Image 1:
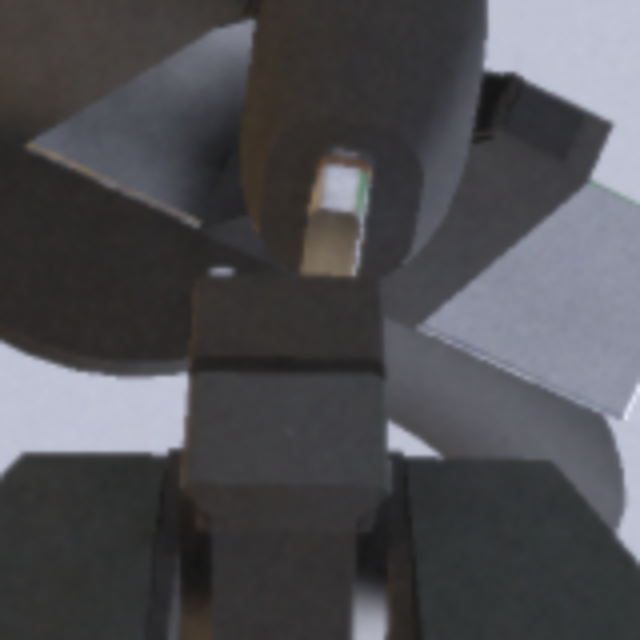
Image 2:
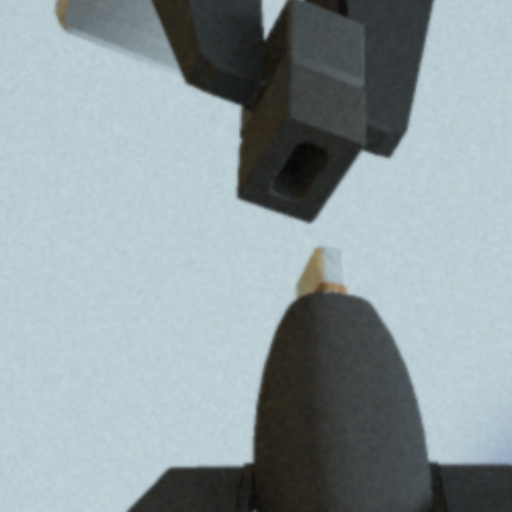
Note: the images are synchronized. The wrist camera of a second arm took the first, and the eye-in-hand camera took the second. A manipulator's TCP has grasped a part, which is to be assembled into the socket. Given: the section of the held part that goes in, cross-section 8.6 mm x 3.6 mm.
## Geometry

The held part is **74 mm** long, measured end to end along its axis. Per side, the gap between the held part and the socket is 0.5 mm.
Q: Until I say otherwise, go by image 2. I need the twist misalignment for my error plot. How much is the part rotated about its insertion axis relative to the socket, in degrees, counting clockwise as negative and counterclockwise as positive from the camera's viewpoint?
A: 6°

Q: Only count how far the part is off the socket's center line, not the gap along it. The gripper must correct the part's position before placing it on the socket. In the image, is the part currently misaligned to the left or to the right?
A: To the right

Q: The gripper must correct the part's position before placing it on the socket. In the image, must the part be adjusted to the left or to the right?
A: To the left

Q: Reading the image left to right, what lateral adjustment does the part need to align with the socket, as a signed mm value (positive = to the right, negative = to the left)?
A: -2 mm

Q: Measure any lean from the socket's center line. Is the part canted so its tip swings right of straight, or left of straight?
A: Left

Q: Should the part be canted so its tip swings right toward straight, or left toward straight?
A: Right

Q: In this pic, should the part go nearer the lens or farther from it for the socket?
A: Nearer

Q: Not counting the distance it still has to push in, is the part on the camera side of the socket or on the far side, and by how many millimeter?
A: On the far side, 1 mm.

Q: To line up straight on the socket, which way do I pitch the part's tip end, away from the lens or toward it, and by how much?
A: Away from the lens, 2°

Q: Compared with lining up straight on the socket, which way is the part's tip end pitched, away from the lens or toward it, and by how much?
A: Toward the lens, 2°

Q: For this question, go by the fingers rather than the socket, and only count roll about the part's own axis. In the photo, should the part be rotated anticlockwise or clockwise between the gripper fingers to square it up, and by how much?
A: It should be rotated 21° anticlockwise between the fingers.

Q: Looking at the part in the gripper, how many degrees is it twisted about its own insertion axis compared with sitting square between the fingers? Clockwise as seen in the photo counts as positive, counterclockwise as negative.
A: 21°

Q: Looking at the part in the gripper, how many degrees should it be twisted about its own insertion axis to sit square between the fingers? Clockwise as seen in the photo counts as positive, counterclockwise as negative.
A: -21°
